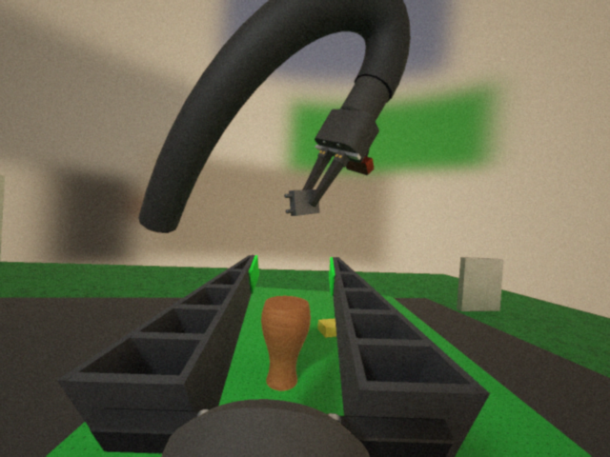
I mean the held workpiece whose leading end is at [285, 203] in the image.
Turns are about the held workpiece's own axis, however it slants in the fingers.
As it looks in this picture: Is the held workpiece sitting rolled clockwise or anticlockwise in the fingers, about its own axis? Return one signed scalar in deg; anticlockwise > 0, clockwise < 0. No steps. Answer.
20
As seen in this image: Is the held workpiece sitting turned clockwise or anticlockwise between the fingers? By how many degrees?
20° anticlockwise
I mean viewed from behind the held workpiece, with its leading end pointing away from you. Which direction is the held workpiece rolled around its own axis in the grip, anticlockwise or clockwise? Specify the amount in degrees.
20° clockwise
